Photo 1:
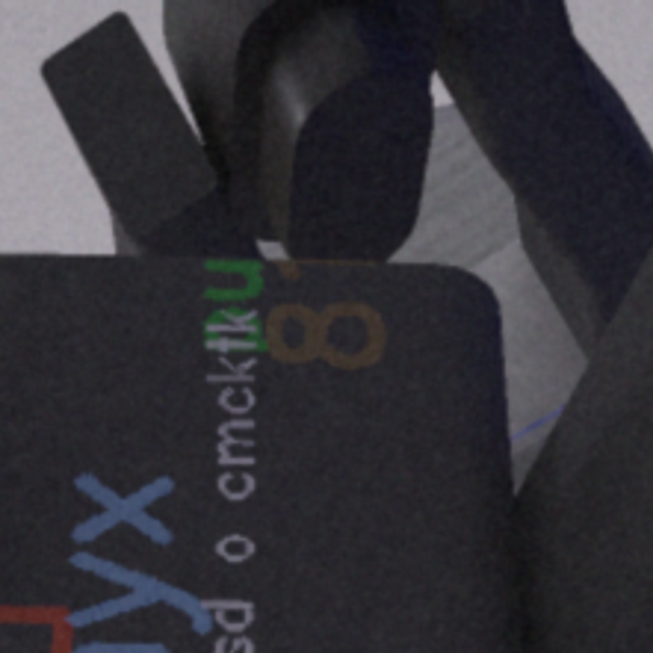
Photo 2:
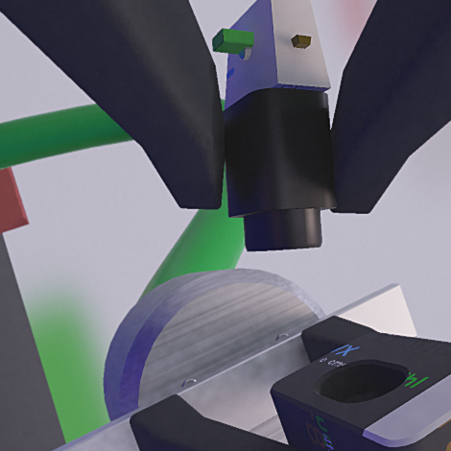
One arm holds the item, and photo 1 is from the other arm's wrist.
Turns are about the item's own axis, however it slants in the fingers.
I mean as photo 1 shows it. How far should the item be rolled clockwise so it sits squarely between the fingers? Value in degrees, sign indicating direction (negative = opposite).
-26
